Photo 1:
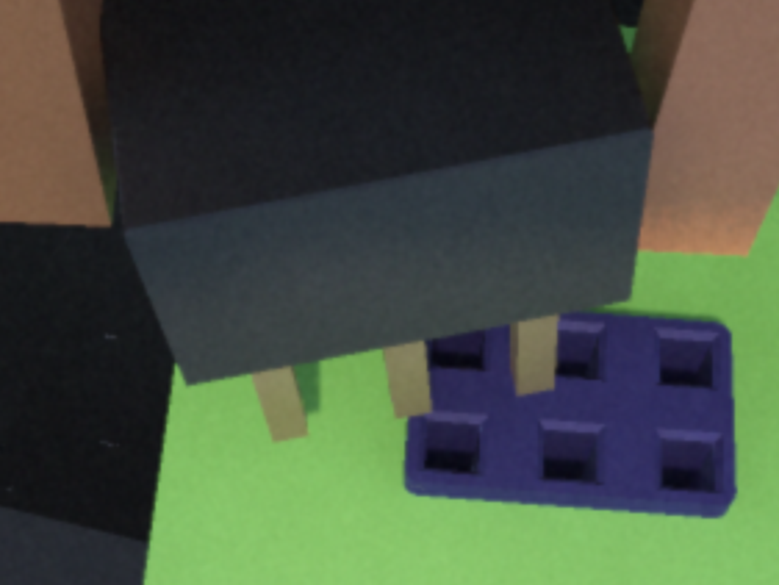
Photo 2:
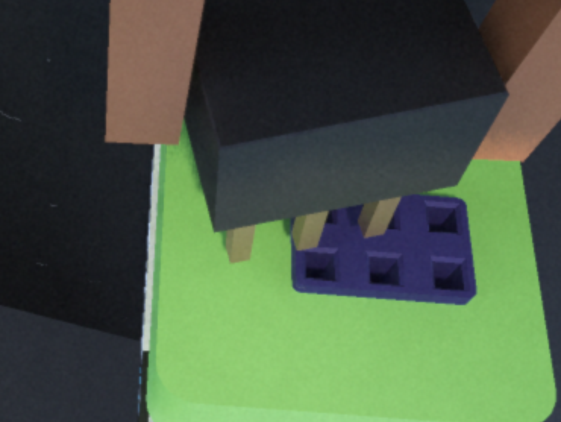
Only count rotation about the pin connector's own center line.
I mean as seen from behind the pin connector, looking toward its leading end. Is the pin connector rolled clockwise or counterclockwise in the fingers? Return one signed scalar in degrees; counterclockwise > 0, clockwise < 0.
11
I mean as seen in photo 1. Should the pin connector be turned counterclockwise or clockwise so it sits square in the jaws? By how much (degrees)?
Clockwise, 11°
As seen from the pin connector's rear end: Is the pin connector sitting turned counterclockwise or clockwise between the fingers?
Counterclockwise
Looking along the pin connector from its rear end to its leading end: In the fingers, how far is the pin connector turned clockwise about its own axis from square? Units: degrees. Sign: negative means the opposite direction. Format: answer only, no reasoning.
-11
